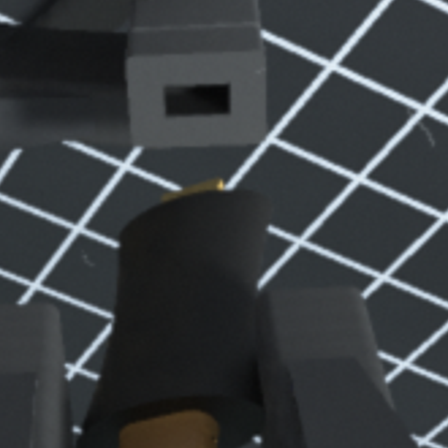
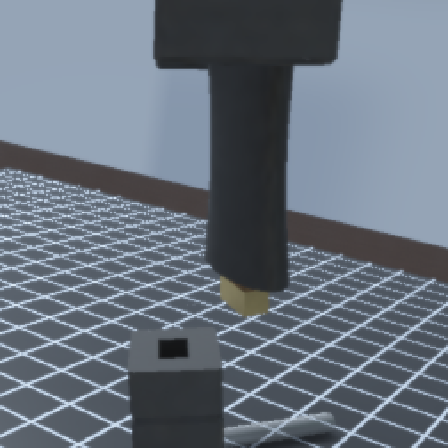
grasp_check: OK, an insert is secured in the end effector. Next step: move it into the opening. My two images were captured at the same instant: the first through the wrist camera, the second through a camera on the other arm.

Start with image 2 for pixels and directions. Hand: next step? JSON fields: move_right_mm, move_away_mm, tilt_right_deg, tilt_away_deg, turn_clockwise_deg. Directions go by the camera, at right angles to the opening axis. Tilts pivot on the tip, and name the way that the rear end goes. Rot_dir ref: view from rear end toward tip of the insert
{"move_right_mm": -8.9, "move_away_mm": 0.0, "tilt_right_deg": -1, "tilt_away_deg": 5, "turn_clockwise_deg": 21}
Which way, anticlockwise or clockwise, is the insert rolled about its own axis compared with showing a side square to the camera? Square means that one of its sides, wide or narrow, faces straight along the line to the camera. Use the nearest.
anticlockwise
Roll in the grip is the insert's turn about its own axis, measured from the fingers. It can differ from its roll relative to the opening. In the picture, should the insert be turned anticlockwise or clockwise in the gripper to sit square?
clockwise
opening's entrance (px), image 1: (197, 100)
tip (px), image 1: (197, 197)
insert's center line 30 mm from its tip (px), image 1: (173, 391)
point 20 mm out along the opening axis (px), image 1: (200, 202)
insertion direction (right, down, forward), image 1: [0.10, -0.47, 0.88]
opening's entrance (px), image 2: (173, 348)
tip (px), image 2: (244, 306)
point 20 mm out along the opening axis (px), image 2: (167, 192)
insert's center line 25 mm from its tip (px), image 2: (248, 100)
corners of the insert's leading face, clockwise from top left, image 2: (220, 299), (244, 294), (268, 313), (243, 318)
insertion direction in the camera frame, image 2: [0.07, 0.94, 0.34]
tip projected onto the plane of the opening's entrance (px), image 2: (244, 346)
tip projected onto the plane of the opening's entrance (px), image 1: (196, 171)
